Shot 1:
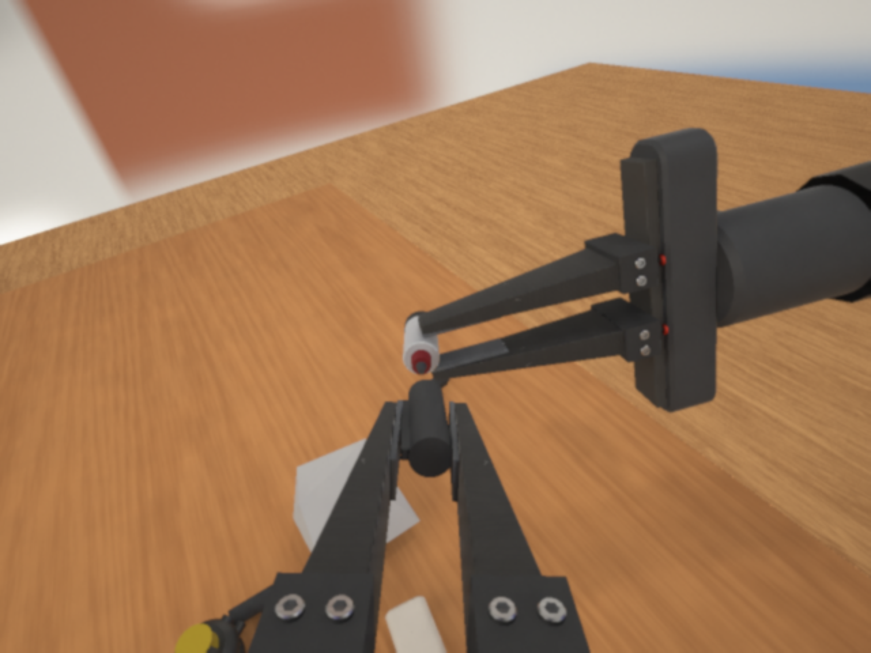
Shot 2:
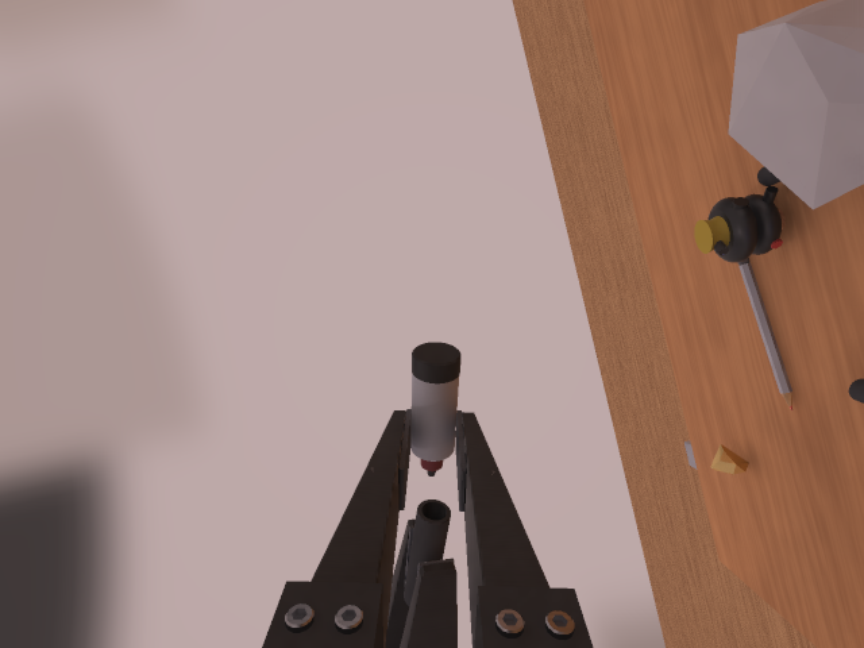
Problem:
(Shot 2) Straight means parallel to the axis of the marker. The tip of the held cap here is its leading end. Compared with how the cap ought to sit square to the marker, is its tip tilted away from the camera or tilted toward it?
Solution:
Away from the camera
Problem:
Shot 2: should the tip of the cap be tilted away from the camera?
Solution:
no
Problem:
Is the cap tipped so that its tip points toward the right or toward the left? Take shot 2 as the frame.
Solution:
Its tip points toward the right.
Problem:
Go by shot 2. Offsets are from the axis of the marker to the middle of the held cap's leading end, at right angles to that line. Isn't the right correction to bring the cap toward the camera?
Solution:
No
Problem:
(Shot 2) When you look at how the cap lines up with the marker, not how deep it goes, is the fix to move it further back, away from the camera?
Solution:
Yes
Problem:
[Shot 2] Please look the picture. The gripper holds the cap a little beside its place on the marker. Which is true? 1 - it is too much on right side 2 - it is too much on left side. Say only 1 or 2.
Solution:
1
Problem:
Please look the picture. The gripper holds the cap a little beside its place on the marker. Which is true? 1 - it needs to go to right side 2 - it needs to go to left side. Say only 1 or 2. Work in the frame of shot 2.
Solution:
2
